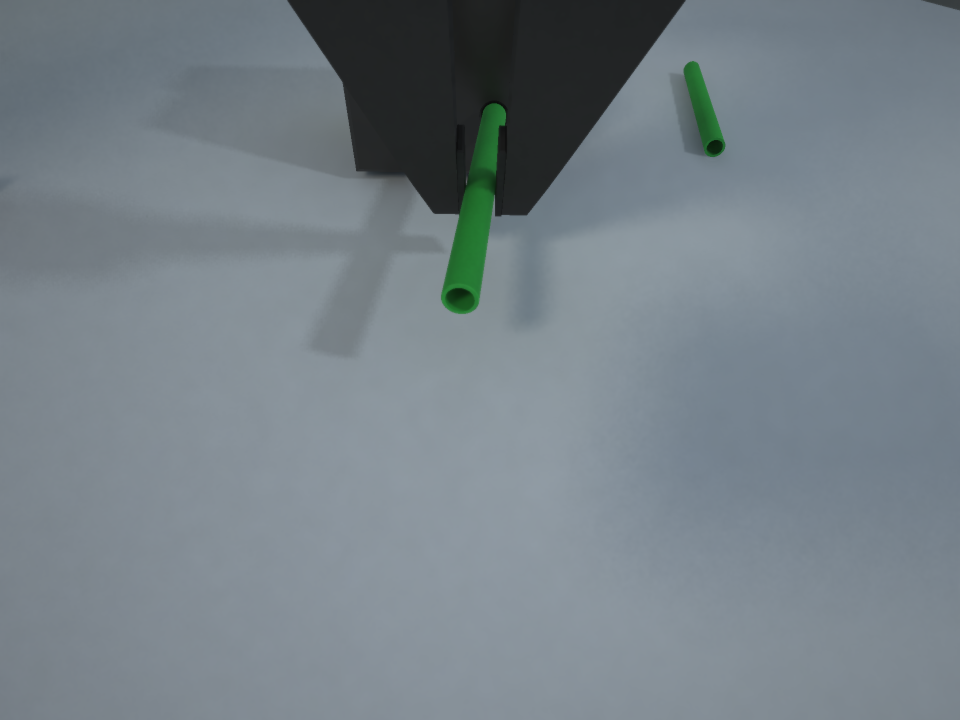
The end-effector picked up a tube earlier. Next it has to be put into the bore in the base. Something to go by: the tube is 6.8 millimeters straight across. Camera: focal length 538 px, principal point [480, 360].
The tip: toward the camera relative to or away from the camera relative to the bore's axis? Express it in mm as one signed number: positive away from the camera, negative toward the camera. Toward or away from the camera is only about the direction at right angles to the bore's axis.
-1.0
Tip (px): [494, 115]
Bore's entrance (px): [494, 116]
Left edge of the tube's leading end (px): [482, 115]
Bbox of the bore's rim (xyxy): [481, 102, 507, 129]
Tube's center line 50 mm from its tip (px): [478, 201]
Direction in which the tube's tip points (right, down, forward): [0.09, -0.70, 0.71]
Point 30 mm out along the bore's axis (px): [495, 162]
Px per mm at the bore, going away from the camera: 3.5
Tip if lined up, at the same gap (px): [494, 119]
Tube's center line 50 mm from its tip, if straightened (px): [496, 203]
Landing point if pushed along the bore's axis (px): [494, 112]
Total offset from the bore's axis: 1.0 mm
